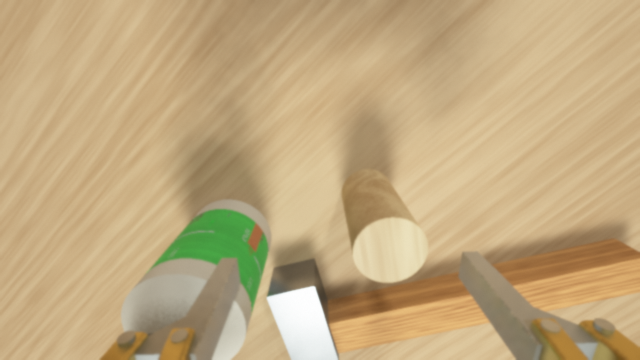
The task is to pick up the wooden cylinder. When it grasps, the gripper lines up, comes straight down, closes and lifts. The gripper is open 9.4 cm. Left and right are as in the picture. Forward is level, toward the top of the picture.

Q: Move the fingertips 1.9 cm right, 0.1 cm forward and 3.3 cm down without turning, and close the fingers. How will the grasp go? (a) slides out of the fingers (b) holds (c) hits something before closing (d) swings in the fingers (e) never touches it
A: b

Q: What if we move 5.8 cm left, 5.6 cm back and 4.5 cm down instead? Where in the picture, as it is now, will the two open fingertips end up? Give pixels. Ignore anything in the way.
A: [172, 302] and [322, 298]

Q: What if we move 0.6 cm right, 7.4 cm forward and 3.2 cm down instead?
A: [255, 84] and [467, 78]

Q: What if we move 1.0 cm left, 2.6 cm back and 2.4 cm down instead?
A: [236, 284] and [414, 279]

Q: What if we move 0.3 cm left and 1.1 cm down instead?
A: [239, 255] and [443, 250]
